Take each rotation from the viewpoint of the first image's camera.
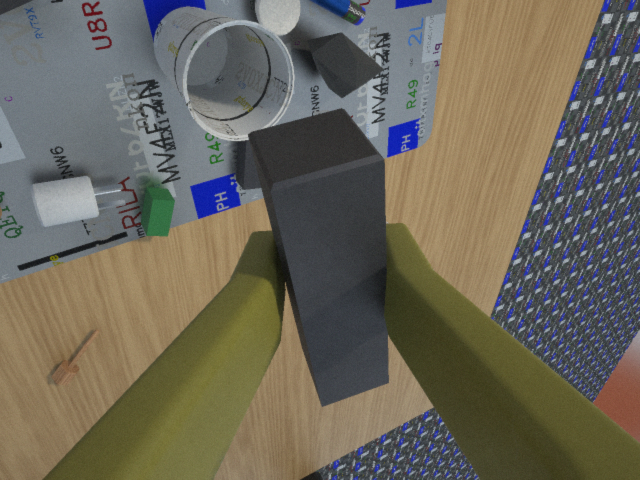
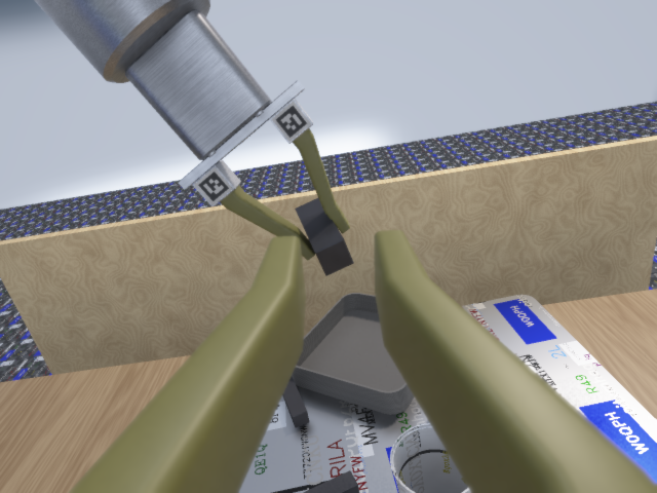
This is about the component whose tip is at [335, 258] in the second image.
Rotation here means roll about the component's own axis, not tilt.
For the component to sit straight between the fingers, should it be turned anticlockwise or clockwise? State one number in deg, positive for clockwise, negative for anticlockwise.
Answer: 16
